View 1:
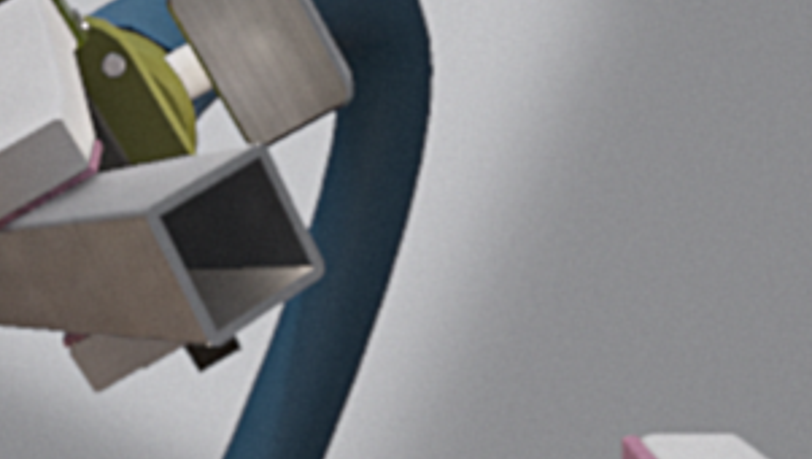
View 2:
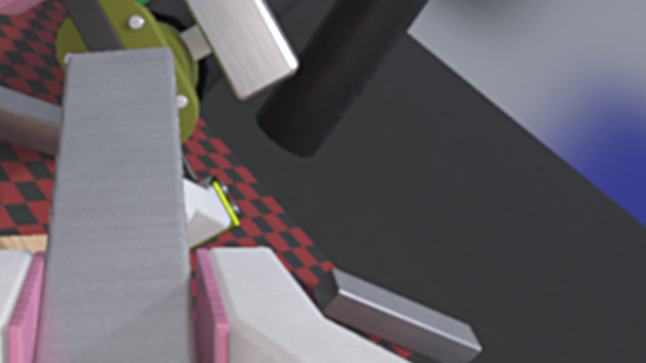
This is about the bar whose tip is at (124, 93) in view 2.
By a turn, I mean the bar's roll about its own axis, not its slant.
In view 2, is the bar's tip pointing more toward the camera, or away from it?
away

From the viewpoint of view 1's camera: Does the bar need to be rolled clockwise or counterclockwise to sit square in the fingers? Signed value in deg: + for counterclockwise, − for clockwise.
5
